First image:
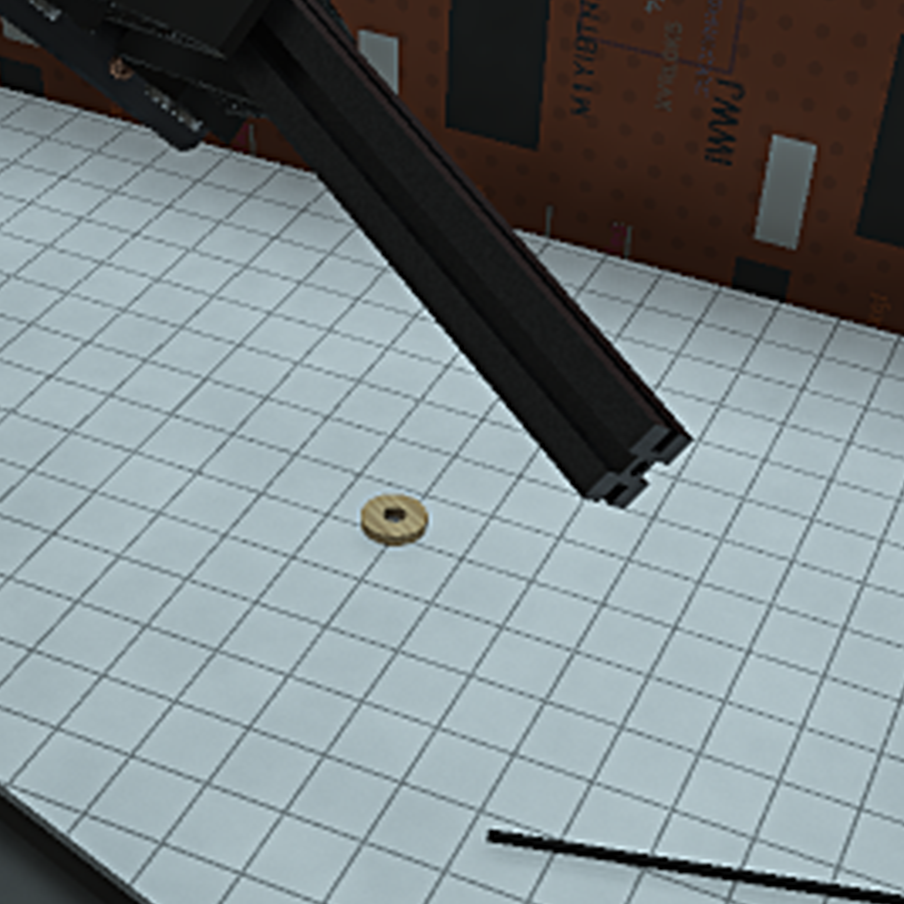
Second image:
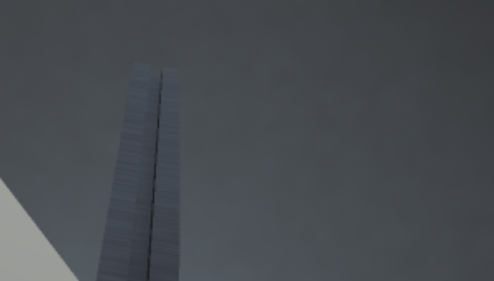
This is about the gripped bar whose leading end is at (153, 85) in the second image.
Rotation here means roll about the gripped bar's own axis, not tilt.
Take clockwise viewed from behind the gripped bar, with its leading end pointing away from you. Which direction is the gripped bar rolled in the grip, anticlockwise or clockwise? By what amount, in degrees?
clockwise, 7°
